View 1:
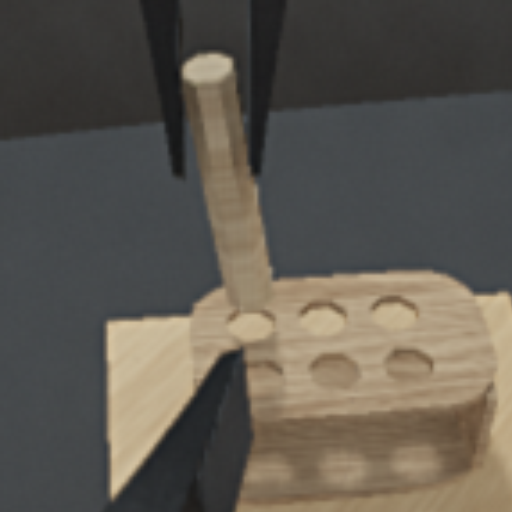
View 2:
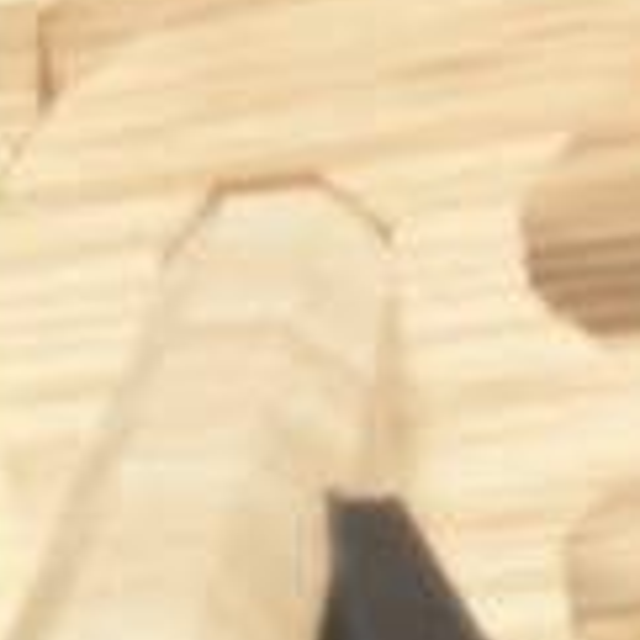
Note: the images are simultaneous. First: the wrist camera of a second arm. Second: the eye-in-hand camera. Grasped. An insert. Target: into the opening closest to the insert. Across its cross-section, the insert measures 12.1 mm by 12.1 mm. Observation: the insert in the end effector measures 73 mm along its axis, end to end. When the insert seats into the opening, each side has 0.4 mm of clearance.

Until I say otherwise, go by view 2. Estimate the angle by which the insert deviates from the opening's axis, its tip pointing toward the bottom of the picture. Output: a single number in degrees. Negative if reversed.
-1
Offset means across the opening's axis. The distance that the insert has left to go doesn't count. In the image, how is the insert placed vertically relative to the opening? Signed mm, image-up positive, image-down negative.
+1.3 mm
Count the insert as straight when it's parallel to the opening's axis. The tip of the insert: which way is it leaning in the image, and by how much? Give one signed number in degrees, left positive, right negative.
-8°
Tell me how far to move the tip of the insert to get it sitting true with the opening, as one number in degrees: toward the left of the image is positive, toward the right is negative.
8°
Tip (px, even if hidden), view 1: (251, 296)
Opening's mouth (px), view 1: (251, 322)
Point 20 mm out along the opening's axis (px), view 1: (251, 268)
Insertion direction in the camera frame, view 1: [-0.02, 0.73, 0.68]
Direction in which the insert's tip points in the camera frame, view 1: [0.12, 0.72, 0.69]
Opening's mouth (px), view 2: (280, 286)
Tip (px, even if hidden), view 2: (286, 301)
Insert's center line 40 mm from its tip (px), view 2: (210, 545)
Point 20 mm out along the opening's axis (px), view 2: (302, 384)
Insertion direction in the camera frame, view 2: [0.07, -0.25, 0.97]
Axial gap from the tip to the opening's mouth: 8.5 mm
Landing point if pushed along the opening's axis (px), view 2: (277, 262)
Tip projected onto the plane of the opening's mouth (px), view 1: (251, 319)
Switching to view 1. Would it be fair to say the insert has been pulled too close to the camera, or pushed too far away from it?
pushed
